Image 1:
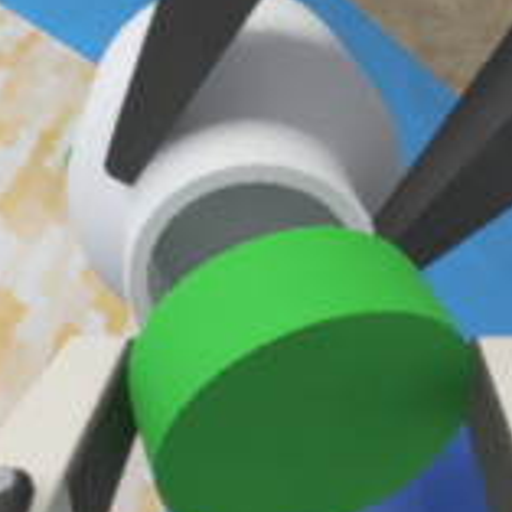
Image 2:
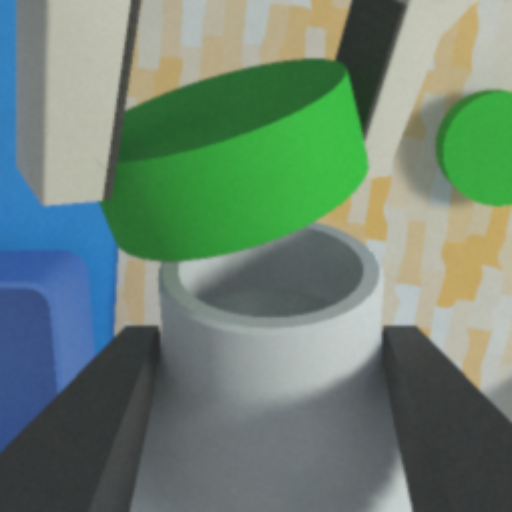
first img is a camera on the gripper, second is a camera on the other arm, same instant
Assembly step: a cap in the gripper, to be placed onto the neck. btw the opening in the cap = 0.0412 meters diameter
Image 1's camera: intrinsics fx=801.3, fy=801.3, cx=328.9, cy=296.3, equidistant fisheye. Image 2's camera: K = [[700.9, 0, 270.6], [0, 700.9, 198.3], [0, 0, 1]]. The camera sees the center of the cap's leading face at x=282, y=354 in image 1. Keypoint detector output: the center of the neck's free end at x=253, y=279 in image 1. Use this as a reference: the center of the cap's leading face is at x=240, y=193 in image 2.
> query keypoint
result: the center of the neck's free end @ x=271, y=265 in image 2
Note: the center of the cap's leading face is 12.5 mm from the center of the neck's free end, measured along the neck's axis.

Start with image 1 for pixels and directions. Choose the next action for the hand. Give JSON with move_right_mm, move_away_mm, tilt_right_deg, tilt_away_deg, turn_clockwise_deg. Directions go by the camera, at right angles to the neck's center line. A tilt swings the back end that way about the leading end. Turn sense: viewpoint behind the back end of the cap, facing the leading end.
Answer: {"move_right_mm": -2.1, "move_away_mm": -5.6, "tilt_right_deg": -10, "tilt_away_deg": -12, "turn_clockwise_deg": 0}
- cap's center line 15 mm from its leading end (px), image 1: x=320, y=433
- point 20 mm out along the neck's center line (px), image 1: x=267, y=357
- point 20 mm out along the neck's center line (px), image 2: x=271, y=159
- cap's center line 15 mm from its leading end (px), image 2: x=214, y=112
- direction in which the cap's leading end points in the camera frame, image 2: [0.27, 0.89, 0.37]
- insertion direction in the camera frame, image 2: [0.00, 0.91, 0.42]
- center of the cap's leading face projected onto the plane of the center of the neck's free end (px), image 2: x=241, y=257
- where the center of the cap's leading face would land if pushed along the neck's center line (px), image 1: x=272, y=307
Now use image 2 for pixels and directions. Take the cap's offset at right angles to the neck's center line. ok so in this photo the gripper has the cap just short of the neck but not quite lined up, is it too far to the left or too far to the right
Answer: too far to the left
